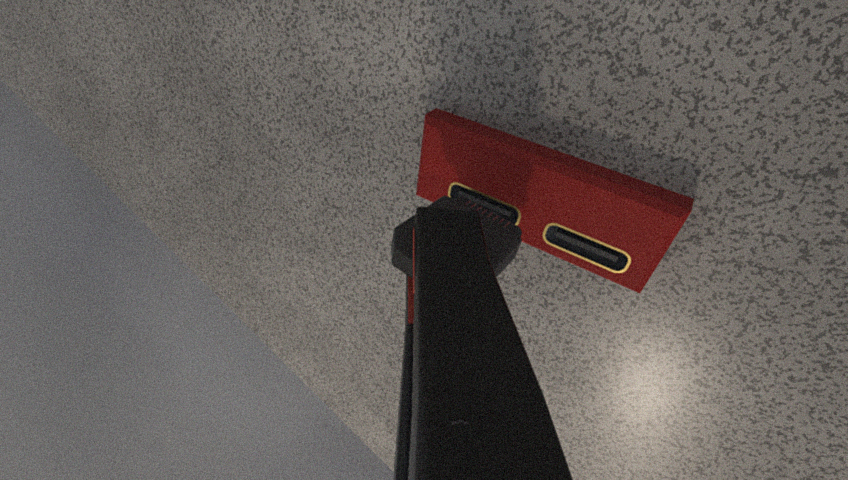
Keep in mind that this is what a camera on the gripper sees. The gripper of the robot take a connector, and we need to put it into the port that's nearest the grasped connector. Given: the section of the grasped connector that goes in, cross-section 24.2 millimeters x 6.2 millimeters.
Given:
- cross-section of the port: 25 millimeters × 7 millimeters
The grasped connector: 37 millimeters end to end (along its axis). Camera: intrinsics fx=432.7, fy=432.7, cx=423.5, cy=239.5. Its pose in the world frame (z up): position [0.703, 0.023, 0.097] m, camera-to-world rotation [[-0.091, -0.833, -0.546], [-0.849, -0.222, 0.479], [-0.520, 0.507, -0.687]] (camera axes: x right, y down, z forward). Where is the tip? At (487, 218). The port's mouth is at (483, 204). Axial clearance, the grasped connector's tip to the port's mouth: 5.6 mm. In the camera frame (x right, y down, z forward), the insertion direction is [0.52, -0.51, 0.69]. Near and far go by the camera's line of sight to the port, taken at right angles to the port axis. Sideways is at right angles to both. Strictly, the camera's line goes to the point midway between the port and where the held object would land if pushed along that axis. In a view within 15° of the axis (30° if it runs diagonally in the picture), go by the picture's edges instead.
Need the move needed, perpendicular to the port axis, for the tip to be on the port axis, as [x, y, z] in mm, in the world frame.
[1.3, 4.2, 0.0]

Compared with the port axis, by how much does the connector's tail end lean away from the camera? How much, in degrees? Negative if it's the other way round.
-1

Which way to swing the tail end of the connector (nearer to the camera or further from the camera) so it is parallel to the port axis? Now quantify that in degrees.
1° further

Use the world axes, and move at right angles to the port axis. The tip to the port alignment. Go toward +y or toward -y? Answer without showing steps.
+y

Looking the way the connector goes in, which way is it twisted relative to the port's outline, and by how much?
Clockwise, 3°

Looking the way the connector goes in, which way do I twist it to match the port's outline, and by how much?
Counterclockwise, 3°

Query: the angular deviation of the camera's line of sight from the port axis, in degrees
38

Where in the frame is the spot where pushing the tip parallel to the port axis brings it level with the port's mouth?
(494, 210)
